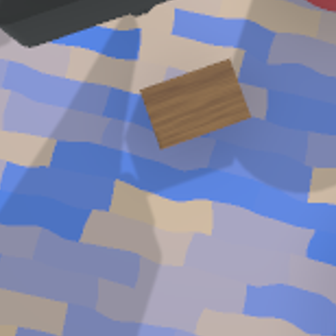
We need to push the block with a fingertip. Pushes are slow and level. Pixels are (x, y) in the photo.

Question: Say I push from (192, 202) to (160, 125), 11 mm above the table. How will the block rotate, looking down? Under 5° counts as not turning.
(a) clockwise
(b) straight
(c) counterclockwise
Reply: a
